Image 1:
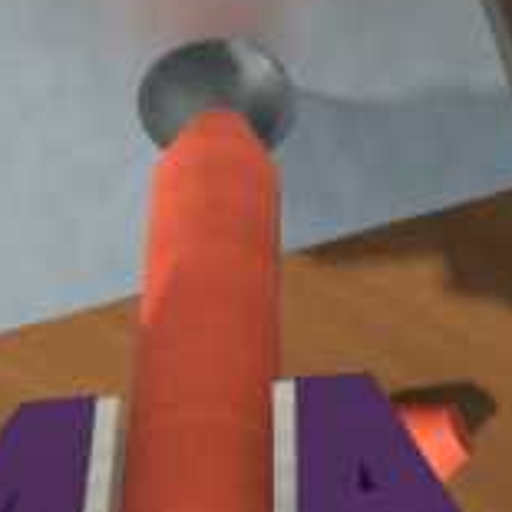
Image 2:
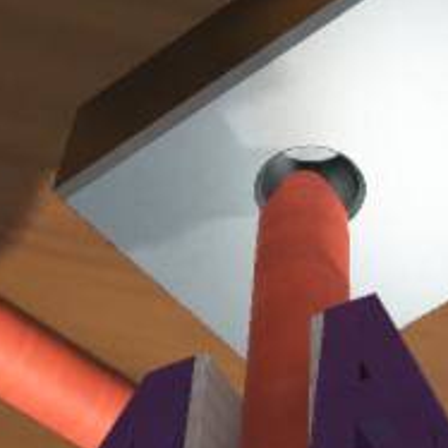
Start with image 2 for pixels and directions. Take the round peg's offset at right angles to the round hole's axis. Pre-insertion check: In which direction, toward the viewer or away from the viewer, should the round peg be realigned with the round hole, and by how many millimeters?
Away from the viewer, 1.4 mm
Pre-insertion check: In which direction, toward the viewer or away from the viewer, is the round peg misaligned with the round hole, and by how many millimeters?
Toward the viewer, 1.4 mm
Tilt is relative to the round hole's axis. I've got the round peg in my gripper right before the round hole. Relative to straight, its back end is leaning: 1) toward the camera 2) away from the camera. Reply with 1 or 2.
1
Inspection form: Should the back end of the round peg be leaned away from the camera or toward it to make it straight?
The back end should be leaned 2° away from the camera.
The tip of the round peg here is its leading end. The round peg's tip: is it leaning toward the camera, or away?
away
